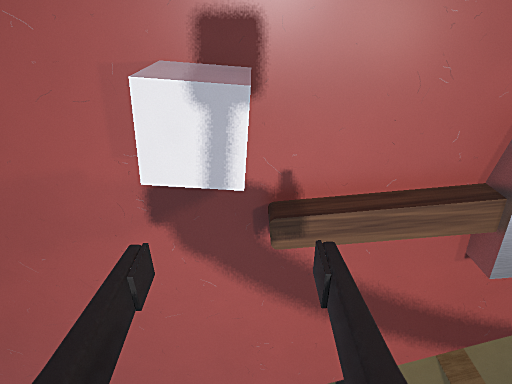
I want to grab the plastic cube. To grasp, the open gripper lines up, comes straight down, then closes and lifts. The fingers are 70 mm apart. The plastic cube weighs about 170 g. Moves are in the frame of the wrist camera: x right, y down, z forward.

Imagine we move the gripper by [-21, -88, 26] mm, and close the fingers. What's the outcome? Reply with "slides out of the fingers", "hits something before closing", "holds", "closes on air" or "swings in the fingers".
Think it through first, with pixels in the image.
Open fingertips: [127, 76] and [264, 74]
Their height above the table: 42 mm
Way in: clear.
The fingers overlap it by 15 mm from their tips.
Width at the pads: 57 mm
Once gripped, the pads press on it head-on.
Weight: about 170 g
Center of mass: [199, 122], 26 mm horizontally from the middle of where it's gripped
The pads can hold that.
Answer: holds
